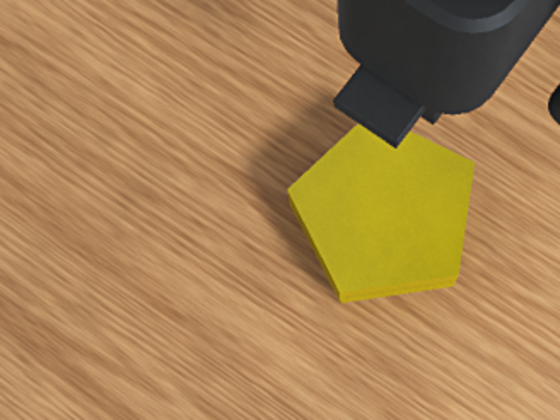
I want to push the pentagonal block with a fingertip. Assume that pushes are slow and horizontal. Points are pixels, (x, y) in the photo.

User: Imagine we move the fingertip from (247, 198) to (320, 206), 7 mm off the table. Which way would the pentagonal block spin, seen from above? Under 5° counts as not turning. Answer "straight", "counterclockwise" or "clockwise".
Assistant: straight
